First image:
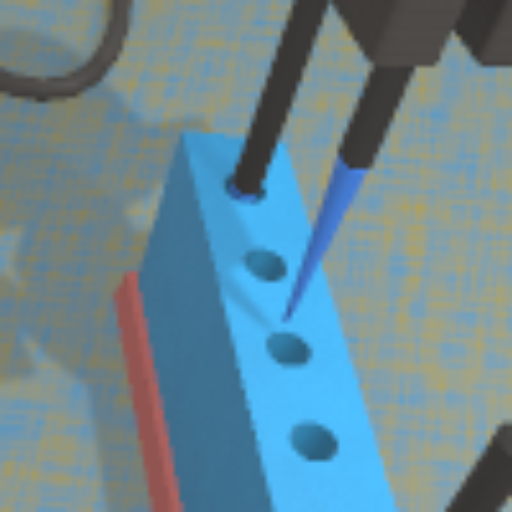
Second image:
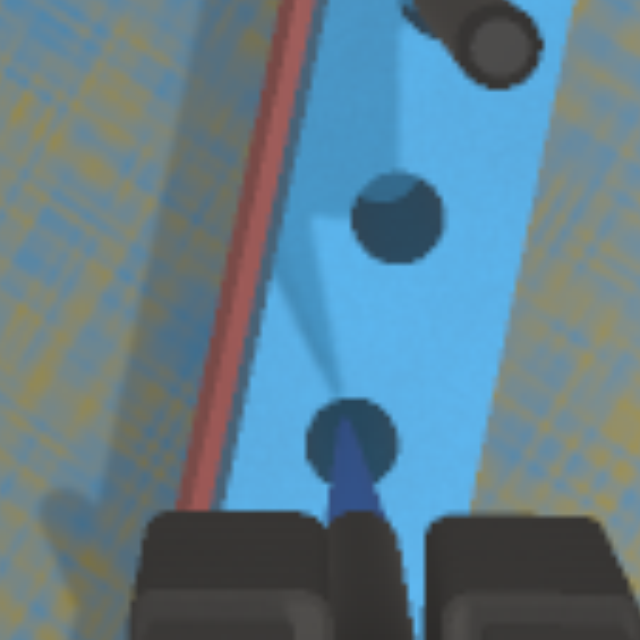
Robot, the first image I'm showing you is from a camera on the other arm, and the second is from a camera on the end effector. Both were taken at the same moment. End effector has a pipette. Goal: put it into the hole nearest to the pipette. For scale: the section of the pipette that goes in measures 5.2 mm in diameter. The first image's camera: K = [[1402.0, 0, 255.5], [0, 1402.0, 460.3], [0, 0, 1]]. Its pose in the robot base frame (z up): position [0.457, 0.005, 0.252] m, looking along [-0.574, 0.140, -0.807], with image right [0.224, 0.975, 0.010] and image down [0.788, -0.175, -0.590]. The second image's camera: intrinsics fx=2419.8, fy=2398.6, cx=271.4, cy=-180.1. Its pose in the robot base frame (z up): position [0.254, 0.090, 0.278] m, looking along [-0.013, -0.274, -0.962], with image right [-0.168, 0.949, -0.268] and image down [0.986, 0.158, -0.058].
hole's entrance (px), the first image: [288, 349]
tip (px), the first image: [285, 321]
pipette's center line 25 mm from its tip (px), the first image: [331, 213]
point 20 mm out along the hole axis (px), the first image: [324, 266]
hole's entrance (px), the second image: [351, 443]
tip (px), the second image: [344, 423]
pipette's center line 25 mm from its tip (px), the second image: [353, 504]
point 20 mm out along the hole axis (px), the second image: [359, 508]
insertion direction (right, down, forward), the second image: [0.00, 0.00, 1.00]
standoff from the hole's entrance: 0.0041 m
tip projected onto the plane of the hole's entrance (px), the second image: [343, 412]
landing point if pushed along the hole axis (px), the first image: [278, 337]

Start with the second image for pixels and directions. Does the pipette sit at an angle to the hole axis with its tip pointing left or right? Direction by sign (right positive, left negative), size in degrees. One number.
0

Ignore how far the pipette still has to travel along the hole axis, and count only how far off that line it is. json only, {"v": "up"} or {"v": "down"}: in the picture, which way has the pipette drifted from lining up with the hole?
{"v": "up"}

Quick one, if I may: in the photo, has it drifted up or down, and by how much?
Up, 2.8 mm

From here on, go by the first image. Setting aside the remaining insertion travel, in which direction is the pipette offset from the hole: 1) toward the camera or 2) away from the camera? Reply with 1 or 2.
2

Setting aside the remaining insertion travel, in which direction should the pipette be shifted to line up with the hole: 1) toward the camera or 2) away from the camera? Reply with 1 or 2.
1
